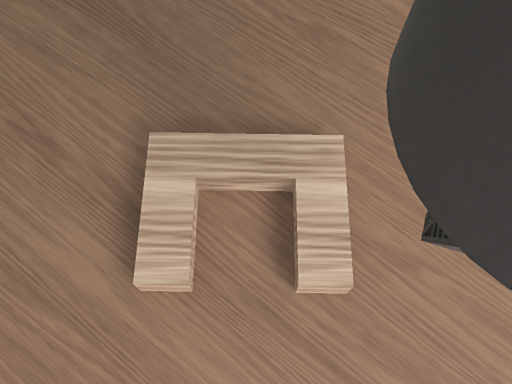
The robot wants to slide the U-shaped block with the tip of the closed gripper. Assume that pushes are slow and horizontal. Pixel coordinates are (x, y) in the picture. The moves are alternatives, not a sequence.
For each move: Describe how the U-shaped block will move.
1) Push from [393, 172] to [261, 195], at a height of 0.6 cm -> It slides along with almost no turn.
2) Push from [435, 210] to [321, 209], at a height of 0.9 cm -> It slides along with almost no turn.
